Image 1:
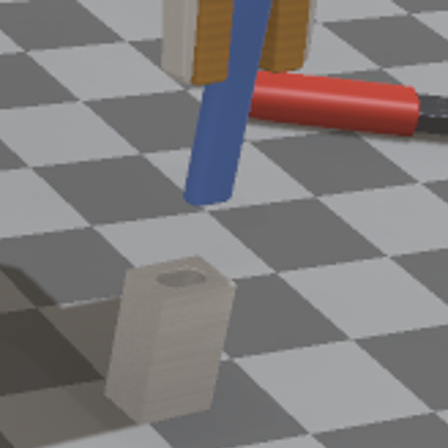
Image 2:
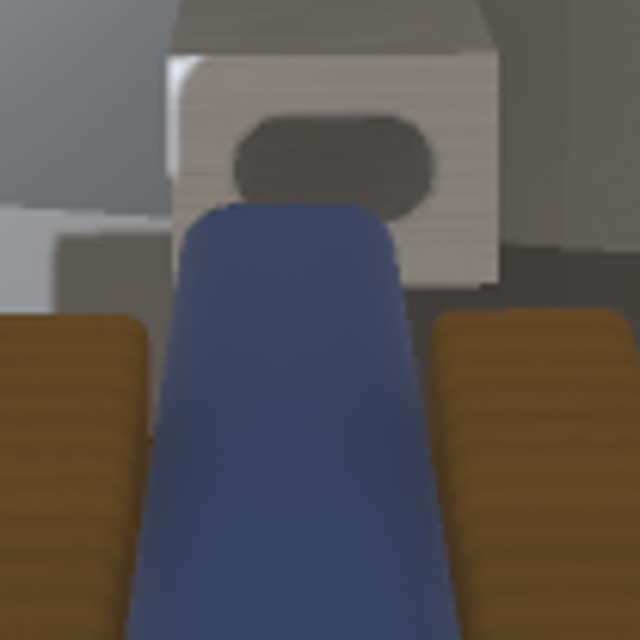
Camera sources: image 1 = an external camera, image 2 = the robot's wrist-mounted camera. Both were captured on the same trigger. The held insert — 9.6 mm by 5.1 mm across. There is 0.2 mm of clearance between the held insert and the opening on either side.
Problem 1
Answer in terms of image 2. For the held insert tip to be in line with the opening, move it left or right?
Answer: Right

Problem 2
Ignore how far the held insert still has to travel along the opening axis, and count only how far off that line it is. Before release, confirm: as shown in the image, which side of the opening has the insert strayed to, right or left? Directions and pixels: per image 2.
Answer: Left

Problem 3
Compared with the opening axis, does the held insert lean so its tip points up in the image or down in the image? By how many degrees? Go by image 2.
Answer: 0°

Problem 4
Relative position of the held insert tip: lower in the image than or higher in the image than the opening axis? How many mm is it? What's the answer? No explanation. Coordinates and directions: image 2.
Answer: Lower, 0.1 mm

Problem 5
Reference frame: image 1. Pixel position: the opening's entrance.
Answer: [181, 277]

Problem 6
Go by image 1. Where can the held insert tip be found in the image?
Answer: [206, 199]

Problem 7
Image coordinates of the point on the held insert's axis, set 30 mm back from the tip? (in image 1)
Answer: [239, 37]

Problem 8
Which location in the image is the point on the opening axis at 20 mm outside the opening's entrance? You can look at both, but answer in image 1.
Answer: [201, 175]

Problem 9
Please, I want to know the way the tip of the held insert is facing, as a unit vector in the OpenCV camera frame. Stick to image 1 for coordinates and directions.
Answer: [-0.10, 0.77, 0.63]

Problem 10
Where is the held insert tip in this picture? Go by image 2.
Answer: [287, 255]

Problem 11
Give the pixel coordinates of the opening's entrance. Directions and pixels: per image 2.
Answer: [333, 171]

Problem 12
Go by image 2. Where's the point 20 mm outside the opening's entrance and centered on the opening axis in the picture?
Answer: [343, 285]

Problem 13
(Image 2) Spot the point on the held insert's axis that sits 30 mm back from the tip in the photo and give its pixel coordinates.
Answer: [290, 505]

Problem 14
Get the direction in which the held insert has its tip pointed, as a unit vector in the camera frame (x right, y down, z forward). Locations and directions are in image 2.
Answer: [0.02, -0.20, 0.98]

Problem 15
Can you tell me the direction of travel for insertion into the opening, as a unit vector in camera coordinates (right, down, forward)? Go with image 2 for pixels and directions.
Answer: [0.02, -0.20, 0.98]

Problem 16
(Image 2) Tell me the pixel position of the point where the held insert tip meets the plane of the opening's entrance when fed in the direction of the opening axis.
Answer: [286, 174]

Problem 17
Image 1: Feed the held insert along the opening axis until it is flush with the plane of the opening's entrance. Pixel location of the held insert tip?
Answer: [191, 274]

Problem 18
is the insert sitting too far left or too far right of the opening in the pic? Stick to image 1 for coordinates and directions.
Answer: too far right
